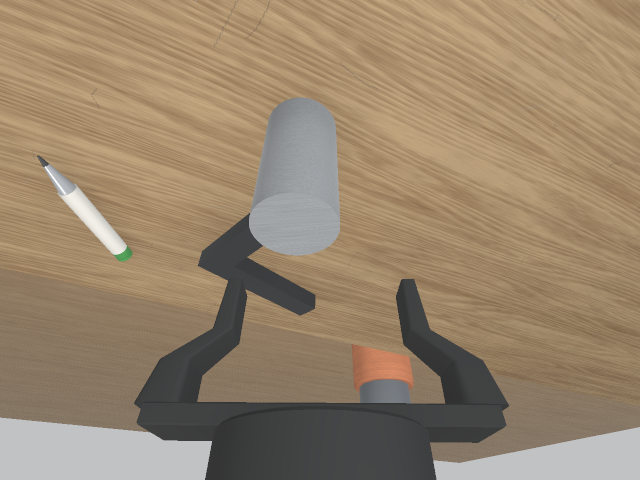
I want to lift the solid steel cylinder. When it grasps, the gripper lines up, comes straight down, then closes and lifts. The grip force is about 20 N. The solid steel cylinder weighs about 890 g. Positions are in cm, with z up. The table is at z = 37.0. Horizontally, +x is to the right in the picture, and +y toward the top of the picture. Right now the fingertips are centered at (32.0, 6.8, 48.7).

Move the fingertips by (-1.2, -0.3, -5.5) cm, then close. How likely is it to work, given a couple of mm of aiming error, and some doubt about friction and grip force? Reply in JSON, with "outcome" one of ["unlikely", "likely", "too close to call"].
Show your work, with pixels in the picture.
Open fingertips: (237, 198) and (357, 198)
Their height above the table: 6.2 cm
Way in: clear.
The fingers overlap it by 2.0 cm from their tips.
Width at the pads: 4.1 cm
Once gripped, the pads press on it head-on.
Weight: about 890 g
Center of mass: (298, 171), 0.0 cm horizontally from the middle of where it's gripped
The pads can hold that.
Answer: {"outcome": "likely"}
